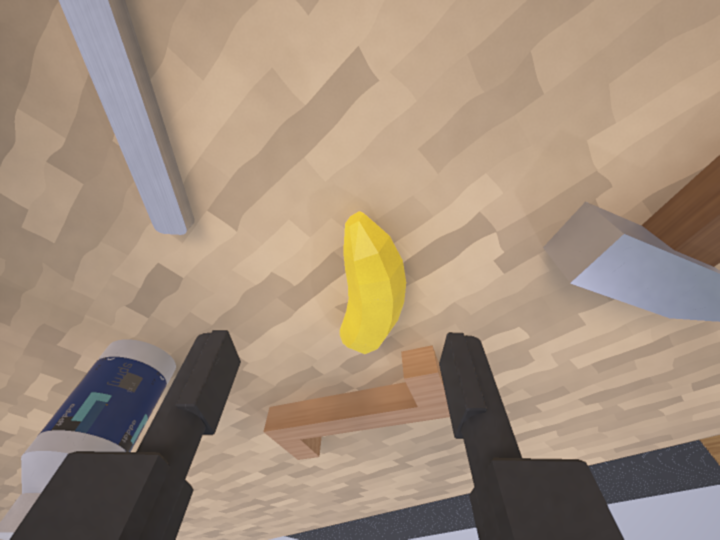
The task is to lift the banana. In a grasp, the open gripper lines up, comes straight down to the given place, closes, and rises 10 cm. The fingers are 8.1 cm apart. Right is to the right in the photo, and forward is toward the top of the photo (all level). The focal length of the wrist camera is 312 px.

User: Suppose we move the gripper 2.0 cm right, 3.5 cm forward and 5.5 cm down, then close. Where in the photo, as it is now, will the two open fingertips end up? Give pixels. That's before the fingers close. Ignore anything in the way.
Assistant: [299, 200] and [476, 200]

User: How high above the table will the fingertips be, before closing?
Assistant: 1.4 cm

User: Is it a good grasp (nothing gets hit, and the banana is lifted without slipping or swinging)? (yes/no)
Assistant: no
